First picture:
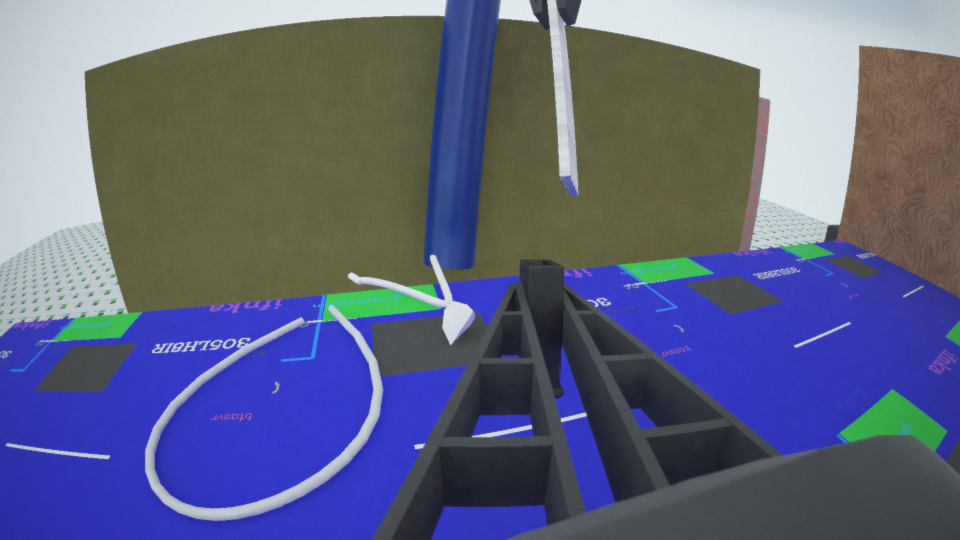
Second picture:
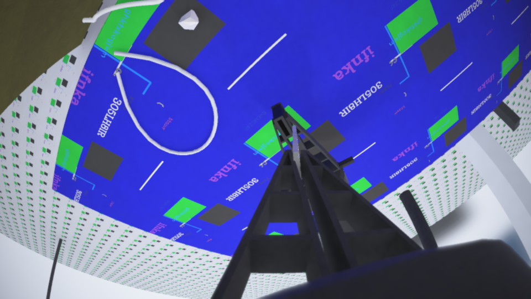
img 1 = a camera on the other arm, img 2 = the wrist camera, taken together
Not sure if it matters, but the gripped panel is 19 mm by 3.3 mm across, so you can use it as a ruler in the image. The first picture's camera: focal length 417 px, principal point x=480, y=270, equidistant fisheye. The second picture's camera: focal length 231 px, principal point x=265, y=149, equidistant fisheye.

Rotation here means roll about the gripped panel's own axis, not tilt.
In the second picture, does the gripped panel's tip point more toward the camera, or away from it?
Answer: Away
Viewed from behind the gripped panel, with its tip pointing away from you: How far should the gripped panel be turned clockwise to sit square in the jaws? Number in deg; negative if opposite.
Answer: 9.3
